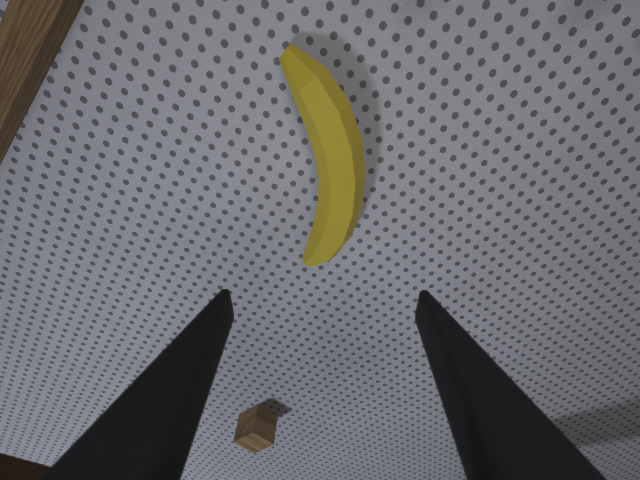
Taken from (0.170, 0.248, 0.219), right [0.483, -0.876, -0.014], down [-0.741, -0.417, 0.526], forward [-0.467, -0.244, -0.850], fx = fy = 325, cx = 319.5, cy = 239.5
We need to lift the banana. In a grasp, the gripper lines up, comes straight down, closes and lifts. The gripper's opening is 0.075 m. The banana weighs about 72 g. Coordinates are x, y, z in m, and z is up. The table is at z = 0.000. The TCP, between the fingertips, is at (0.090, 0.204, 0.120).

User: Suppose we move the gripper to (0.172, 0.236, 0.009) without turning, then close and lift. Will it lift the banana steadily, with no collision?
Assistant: No.
